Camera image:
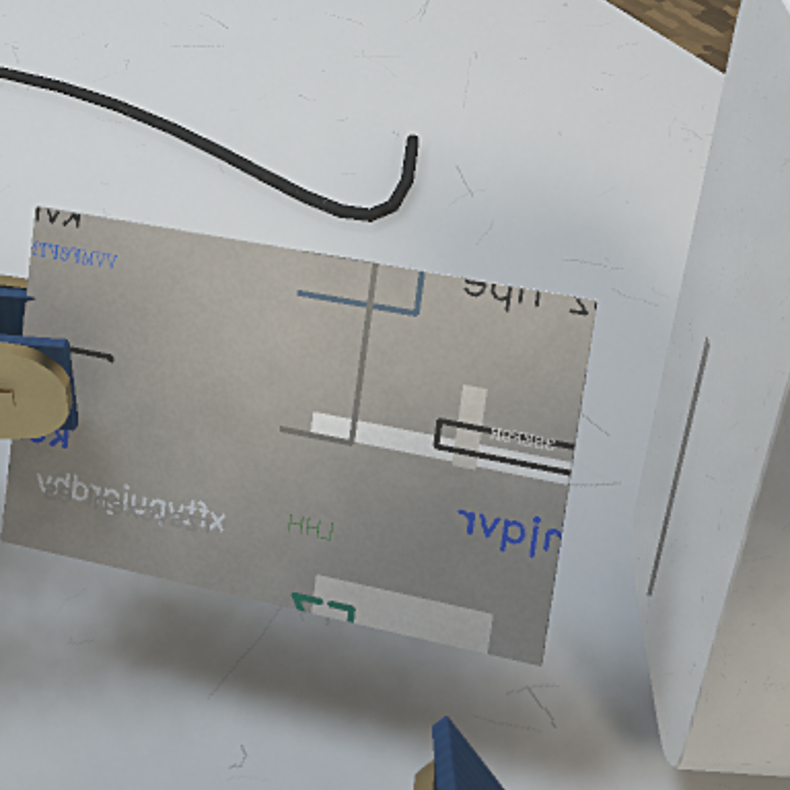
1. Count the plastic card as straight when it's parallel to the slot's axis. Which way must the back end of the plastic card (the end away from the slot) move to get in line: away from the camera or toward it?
Toward it

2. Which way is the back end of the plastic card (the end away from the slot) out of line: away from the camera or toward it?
Away from the camera

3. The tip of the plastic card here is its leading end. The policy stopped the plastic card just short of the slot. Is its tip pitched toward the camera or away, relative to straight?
Its tip is pitched toward the camera.

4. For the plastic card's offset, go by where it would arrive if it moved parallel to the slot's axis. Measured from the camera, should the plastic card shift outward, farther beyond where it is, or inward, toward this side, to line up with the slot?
Outward

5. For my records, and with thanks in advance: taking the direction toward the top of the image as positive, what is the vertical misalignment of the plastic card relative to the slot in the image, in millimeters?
-2 mm

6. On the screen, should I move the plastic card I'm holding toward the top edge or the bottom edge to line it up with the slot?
top

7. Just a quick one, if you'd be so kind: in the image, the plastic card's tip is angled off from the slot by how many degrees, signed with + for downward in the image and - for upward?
+7.6°

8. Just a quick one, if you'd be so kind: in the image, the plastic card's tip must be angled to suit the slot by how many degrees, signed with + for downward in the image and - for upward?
-7.6°
